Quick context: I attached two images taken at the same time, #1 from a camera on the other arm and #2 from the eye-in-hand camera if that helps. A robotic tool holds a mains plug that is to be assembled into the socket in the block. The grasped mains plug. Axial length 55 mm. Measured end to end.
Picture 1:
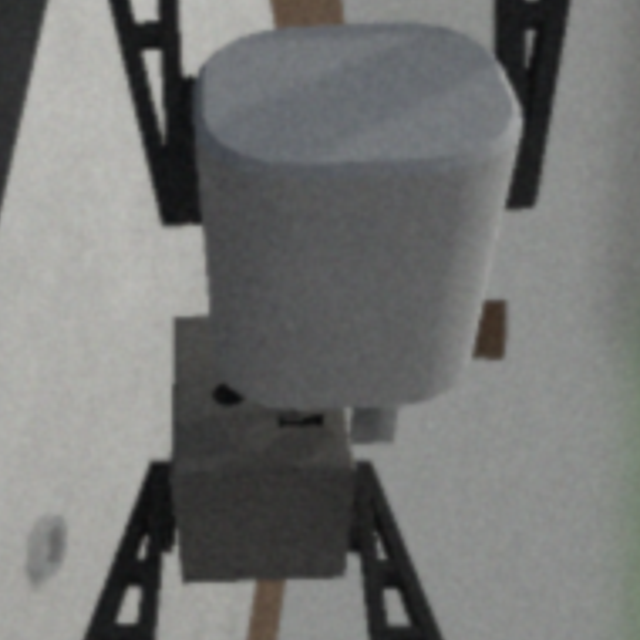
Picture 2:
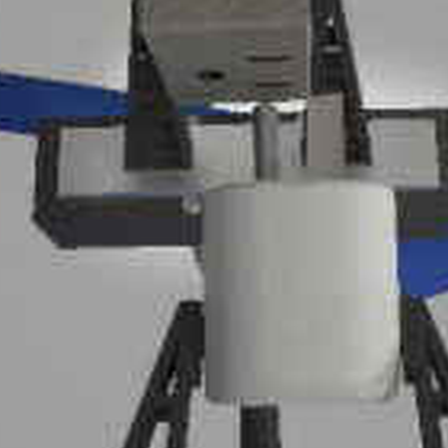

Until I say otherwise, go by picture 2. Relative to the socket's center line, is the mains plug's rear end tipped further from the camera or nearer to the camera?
Further

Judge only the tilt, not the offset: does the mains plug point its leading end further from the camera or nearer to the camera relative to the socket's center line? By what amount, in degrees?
Nearer, 3°

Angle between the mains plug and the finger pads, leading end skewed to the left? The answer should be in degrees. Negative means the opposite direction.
0

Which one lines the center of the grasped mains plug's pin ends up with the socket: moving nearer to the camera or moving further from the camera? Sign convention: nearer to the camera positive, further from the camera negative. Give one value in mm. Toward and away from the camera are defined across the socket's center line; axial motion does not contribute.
7.3

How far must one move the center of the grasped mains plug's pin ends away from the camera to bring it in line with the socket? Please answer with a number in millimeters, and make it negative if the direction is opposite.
-7.3

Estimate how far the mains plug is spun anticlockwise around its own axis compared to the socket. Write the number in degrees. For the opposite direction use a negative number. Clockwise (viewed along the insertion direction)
0

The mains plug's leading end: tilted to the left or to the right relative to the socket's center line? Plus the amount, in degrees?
Right, 1°

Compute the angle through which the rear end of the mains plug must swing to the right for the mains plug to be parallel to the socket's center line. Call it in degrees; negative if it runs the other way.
1
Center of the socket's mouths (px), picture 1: [265, 393]
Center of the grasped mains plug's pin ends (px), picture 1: [331, 409]
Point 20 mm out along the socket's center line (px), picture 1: [265, 296]
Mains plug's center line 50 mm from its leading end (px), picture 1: [349, 123]
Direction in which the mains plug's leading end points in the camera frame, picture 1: [0.05, 0.69, 0.73]
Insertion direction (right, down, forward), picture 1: [0.04, 0.73, 0.68]
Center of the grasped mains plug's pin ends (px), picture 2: [296, 104]
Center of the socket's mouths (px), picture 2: [242, 74]
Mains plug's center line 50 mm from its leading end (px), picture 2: [302, 373]
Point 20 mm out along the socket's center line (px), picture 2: [244, 180]
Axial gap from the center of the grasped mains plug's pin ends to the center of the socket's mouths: 3.6 mm
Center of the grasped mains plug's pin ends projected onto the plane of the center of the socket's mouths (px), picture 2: [295, 86]
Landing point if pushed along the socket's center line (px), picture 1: [330, 425]
